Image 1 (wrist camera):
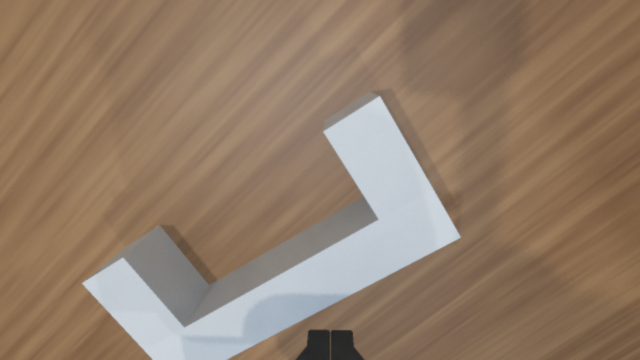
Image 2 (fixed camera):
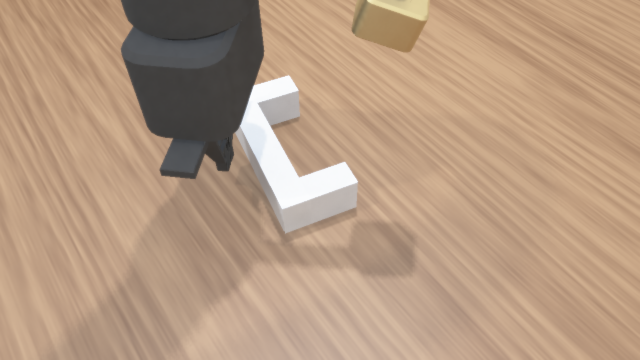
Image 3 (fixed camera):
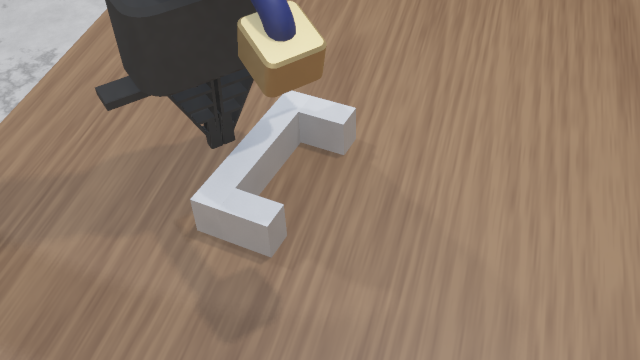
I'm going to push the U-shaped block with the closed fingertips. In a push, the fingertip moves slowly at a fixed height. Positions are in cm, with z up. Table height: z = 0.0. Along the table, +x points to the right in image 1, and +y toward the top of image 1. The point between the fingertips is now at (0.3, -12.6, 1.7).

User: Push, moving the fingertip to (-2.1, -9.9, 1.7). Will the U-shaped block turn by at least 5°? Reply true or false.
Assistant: true
